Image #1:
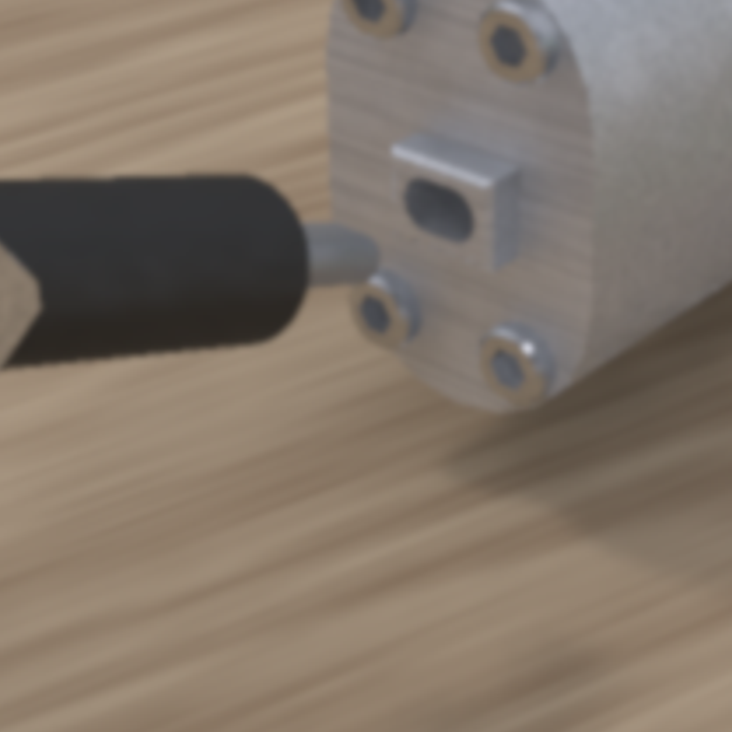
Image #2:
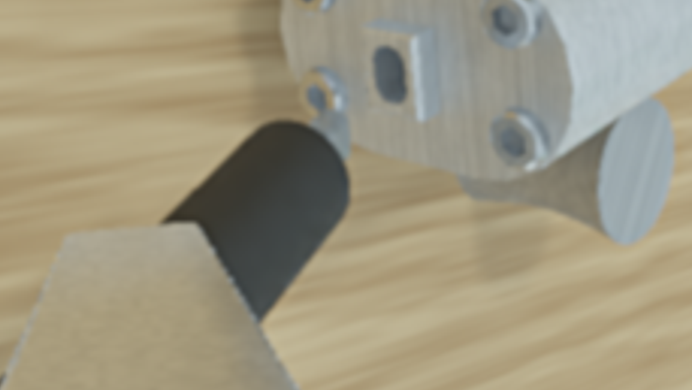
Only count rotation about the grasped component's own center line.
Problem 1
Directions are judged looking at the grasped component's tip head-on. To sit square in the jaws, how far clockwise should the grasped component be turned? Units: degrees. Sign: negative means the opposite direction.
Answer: -1

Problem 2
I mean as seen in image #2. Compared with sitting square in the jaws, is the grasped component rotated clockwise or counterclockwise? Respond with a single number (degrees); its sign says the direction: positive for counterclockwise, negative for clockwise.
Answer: +1

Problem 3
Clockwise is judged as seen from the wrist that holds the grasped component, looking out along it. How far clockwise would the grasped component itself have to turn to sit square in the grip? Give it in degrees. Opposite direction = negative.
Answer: +1
